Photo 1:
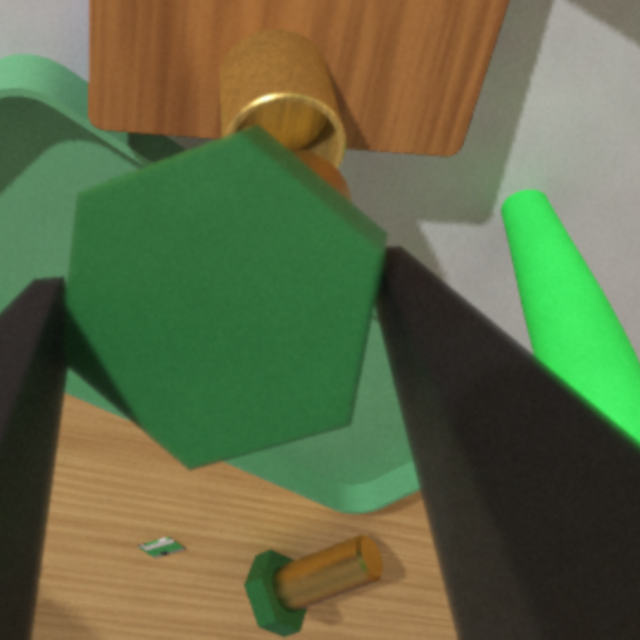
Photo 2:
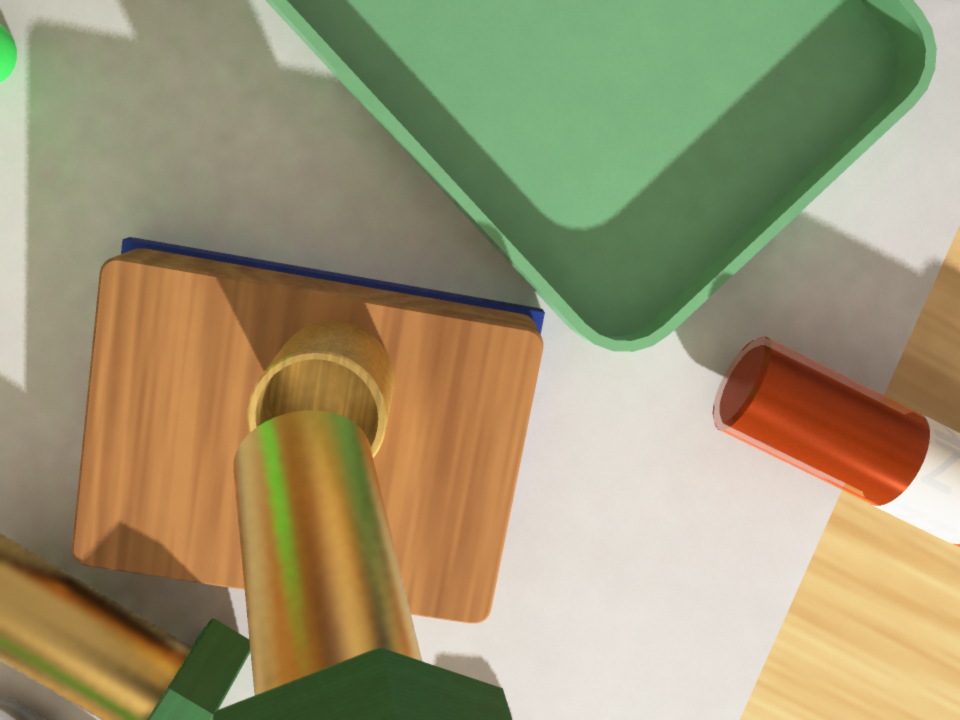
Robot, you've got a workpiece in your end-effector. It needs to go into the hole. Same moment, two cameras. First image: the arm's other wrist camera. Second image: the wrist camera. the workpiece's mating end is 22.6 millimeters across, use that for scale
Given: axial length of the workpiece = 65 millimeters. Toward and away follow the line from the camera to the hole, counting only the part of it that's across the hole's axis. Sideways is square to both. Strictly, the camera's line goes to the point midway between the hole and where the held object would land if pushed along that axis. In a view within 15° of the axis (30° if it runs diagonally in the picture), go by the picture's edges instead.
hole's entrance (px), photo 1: (284, 148)
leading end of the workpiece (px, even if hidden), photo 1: (294, 206)
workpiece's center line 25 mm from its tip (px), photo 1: (272, 234)
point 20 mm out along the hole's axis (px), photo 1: (294, 206)
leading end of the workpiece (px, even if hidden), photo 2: (301, 453)
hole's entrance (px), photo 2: (317, 418)
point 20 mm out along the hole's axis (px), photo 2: (302, 452)
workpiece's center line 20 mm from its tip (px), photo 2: (317, 544)
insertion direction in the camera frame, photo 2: [-0.04, -0.22, 0.97]
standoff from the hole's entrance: 20.3 mm
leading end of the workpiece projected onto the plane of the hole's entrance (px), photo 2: (316, 419)
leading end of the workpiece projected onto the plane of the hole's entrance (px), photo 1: (285, 148)
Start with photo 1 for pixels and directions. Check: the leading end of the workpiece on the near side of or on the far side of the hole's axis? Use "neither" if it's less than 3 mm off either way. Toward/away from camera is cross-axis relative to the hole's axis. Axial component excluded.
neither
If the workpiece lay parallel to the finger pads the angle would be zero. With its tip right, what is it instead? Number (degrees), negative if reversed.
13
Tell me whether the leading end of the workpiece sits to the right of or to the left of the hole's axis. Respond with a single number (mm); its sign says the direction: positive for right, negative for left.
0.1
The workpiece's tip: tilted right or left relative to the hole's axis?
right
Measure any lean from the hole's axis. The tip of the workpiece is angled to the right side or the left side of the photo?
It is angled to the right side.
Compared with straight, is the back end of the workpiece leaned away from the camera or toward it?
Toward the camera
